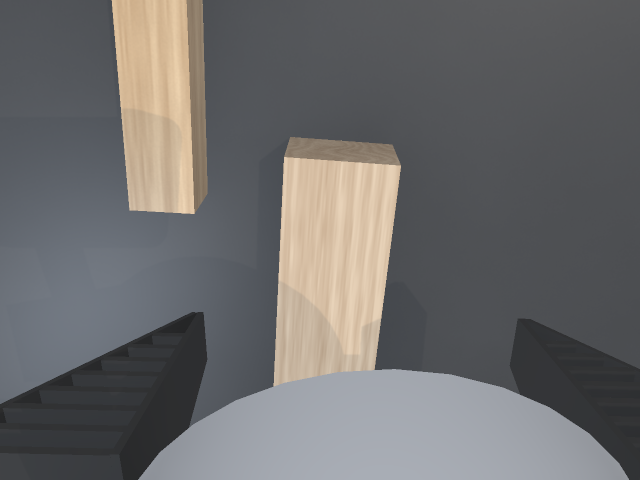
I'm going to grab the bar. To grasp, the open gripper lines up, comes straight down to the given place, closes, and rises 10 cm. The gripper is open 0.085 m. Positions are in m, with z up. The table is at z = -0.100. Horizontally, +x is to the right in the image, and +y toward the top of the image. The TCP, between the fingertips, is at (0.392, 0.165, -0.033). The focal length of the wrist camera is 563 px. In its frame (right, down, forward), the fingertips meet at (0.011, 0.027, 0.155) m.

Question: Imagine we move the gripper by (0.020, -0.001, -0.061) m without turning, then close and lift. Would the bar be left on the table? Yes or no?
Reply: Yes

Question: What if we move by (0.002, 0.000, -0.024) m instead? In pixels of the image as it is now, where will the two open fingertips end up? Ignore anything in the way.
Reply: (228, 294) and (498, 299)

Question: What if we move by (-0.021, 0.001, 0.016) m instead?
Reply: (108, 368) and (448, 376)

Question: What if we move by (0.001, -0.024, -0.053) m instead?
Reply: (243, 314) and (467, 318)

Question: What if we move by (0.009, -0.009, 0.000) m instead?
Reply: (238, 364) and (539, 370)
